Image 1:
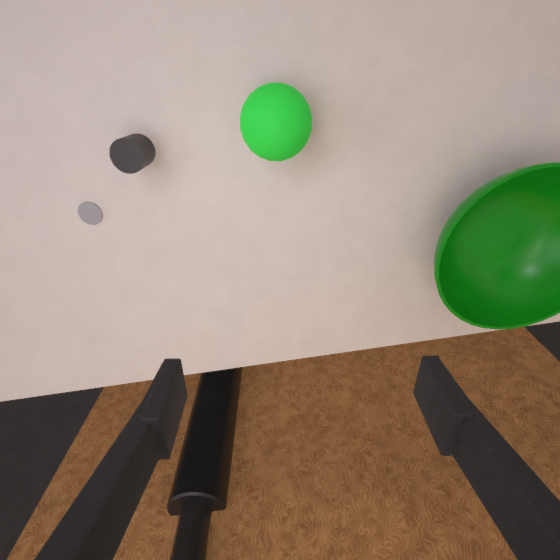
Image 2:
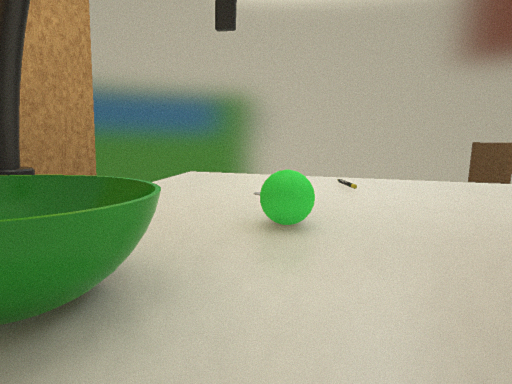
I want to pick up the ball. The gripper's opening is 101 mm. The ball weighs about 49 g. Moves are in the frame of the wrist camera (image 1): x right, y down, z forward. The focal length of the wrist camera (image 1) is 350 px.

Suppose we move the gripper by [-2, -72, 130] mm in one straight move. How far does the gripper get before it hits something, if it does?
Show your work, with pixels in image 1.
Path of the gripper's tip: [301, 376] to [289, 242]
Height above the table: 200 mm to 51 mm
Nothing is in the way.
Answer: All the way

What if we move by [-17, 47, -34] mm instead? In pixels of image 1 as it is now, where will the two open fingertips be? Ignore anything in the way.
[105, 545] and [406, 541]

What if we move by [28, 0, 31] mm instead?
[254, 360] and [446, 358]

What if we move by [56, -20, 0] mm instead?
[313, 332] and [544, 329]

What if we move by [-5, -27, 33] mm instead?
[191, 308] and [383, 306]
